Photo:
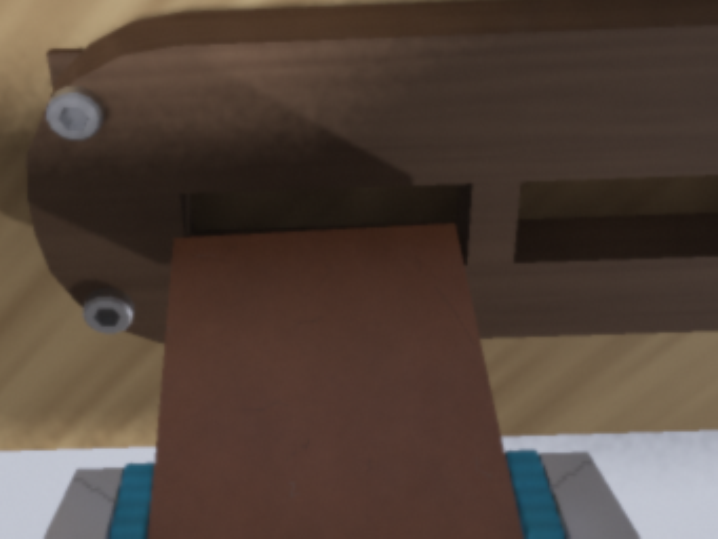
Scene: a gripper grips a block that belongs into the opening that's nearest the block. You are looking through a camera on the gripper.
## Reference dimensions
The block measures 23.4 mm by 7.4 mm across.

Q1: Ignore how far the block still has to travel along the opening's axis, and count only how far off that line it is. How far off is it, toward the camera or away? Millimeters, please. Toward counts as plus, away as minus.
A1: -1.1 mm
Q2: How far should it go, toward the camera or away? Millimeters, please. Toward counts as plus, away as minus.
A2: +1.1 mm
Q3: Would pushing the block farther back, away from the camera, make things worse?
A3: Yes
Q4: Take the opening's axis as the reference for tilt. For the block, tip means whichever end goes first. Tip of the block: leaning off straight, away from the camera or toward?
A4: Toward
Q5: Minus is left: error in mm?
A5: -1.1 mm
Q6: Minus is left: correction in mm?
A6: 1.1 mm
